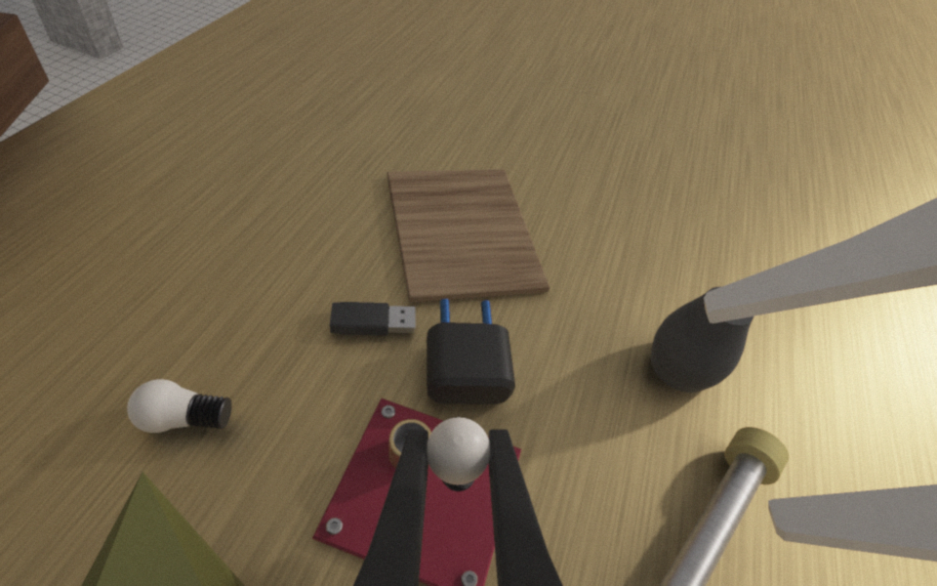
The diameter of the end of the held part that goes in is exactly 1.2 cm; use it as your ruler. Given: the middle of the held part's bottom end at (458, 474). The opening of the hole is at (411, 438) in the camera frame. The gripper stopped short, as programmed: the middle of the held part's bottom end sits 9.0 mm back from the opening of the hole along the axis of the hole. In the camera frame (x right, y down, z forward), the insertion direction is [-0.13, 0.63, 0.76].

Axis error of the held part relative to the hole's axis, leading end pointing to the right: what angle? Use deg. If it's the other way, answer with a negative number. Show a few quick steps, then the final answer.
Leading end at (458, 474)
30 mm back along its center line: (458, 444)
If it were straight, that would be at (470, 435)
The difference has a component of 10.8 px to the left
At about 3.43 px/mm, that's 10.8 / 3.43 = 3.1 mm
Its rear end leans asin(3.1 / 30) = 6° that way, so its leading end points to the right
=> +6

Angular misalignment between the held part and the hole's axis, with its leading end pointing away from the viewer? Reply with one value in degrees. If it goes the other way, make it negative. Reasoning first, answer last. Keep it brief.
If it were straight, the held part would be seen about 22° from end-on
It's seen about 16° from end-on
Its rear end leans 22 - 16 = 6° toward the viewer, so its leading end points away from the viewer
=> +6

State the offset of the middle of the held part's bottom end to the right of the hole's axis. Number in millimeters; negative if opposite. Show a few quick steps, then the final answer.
Leading end at (458, 474), hole at (411, 438)
Gap along the axis ≈ 9.0 mm
Pushed straight in, it lands at (455, 484)
Its miss has a component of 52.7 px to the right
Scale that way ≈ 2.81 px/mm
Offset = 52.7 / 2.81 = 18.8 mm
=> +18.8

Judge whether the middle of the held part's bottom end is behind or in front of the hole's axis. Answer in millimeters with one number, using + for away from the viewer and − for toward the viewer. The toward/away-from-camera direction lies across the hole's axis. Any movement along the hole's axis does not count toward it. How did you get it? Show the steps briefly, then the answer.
Leading end at (458, 474), hole at (411, 438)
Gap along the axis ≈ 9.0 mm
Pushed straight in, it lands at (455, 484)
Its miss has a component of 35.4 px toward the viewer
Scale that way ≈ 2.72 px/mm
Offset = 35.4 / 2.72 = 13.0 mm
=> -13.0

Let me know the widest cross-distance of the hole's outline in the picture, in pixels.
35

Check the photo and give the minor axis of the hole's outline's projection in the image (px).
33

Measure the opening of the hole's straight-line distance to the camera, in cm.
20.5 cm

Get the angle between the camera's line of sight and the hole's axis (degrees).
25

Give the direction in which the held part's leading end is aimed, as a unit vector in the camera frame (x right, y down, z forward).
[-0.01, 0.57, 0.82]
